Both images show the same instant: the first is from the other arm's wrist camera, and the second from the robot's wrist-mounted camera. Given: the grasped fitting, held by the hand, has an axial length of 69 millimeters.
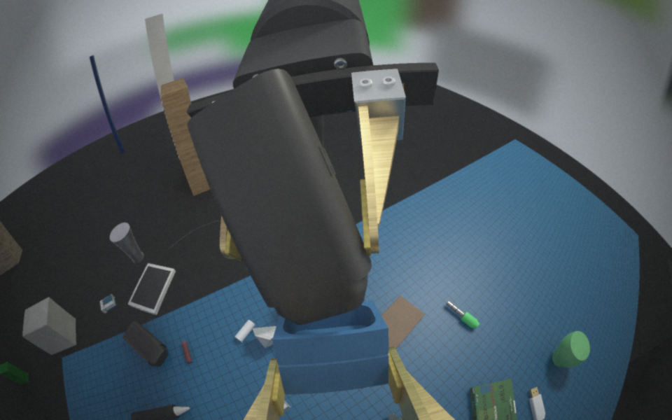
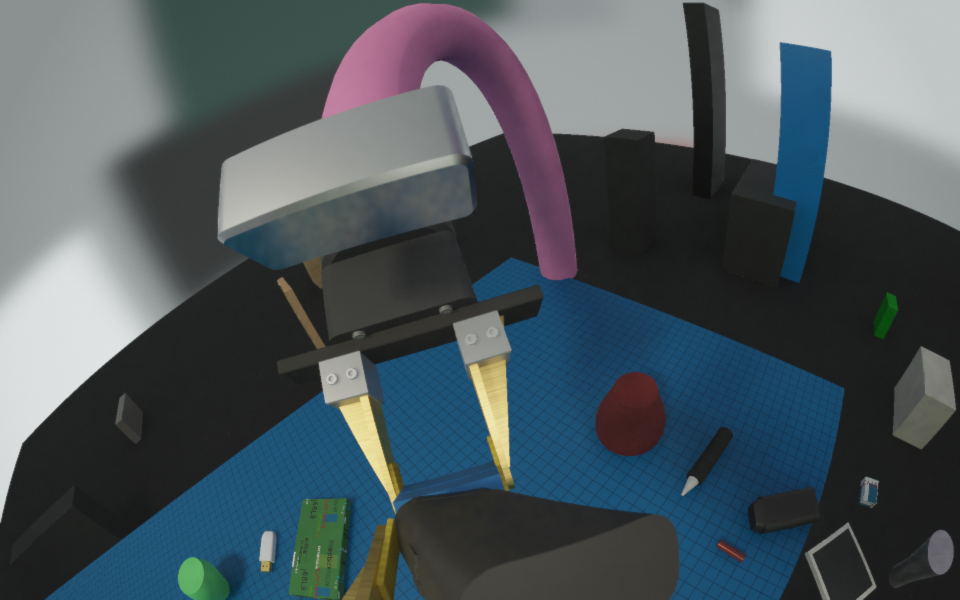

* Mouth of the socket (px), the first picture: (328, 318)
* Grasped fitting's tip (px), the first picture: (329, 306)
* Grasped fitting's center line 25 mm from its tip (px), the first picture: (295, 235)
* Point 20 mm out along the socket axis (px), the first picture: (323, 262)
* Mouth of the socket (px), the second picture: (456, 522)
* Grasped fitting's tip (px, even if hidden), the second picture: (450, 519)
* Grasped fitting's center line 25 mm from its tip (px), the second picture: (478, 537)
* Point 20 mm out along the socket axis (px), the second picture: (455, 546)
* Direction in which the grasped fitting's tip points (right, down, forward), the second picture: [-0.32, 0.38, 0.87]
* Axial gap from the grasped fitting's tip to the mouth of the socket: 6 mm
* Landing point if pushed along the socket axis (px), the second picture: (451, 512)
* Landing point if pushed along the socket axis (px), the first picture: (331, 323)
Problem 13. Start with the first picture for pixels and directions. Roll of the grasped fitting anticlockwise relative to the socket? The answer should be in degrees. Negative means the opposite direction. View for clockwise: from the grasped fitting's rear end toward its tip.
-12
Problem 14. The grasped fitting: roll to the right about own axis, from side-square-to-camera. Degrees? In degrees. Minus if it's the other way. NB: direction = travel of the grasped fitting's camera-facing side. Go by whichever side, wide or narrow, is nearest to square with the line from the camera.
-20
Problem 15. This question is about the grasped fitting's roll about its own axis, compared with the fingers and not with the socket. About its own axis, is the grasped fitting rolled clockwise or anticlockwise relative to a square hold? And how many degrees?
1° anticlockwise
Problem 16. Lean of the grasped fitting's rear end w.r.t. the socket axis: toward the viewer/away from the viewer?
Toward
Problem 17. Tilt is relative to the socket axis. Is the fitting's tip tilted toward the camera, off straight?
No.
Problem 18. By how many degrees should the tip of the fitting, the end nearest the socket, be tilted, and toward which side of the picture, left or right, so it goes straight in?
19° to the left
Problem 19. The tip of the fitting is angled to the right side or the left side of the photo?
It is angled to the right side.
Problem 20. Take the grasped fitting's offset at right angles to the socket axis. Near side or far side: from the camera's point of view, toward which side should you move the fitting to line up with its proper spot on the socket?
Far side
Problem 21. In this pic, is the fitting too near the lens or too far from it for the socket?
Too near
